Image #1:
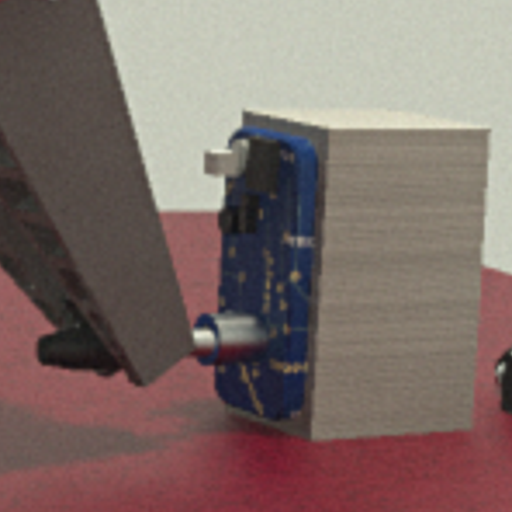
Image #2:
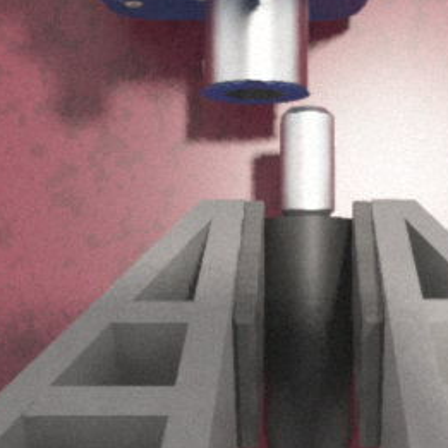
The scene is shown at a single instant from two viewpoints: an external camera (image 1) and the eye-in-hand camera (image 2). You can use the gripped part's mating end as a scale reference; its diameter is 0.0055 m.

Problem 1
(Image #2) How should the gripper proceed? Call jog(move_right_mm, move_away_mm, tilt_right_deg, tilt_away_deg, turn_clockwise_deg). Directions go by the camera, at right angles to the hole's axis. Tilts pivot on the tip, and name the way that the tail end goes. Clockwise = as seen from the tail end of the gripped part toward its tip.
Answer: jog(-5.2, 0.2, 0, 0, 0)
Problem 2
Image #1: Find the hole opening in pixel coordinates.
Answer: [205, 339]
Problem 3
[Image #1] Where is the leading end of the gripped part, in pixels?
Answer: [211, 342]
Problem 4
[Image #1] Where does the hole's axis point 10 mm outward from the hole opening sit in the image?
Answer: [162, 341]
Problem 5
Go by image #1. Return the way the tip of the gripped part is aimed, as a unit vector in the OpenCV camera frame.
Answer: [0.79, 0.02, 0.62]
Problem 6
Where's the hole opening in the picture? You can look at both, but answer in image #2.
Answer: [255, 94]
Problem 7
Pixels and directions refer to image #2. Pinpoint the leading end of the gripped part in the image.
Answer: [307, 109]
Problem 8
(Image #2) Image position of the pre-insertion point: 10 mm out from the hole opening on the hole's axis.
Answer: [255, 192]
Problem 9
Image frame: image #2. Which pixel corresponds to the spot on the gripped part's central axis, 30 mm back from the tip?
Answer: [308, 420]
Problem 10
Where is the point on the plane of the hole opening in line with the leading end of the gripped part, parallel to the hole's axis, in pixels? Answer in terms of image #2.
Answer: [307, 93]
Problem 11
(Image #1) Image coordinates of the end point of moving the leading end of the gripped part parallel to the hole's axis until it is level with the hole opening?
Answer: [218, 341]
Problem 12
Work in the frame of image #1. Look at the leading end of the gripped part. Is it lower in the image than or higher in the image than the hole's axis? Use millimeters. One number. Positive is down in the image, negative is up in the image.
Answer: 1
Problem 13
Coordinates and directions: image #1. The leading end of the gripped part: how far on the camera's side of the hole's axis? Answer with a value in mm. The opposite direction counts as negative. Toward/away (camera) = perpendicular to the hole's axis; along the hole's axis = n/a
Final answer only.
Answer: 5
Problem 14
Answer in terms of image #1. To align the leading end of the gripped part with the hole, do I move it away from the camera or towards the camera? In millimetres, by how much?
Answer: away, 5 mm
